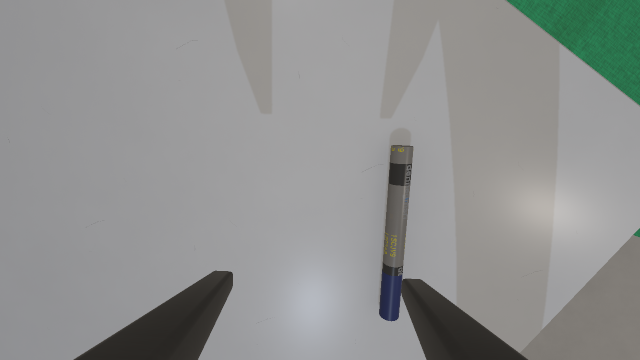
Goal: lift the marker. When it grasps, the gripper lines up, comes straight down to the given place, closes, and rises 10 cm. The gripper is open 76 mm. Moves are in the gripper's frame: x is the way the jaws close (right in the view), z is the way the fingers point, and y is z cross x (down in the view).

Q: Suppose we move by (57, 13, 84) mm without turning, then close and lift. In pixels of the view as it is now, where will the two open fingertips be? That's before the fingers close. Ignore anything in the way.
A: (344, 236) and (444, 240)

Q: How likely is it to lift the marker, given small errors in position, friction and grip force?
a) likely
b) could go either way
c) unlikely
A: c

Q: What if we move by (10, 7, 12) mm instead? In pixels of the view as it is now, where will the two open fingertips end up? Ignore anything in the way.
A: (260, 280) and (413, 286)

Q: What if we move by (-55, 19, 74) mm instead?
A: (191, 243) and (295, 247)

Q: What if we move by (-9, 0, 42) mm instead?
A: (240, 239) and (366, 245)

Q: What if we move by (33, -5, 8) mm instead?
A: (307, 263) and (468, 269)
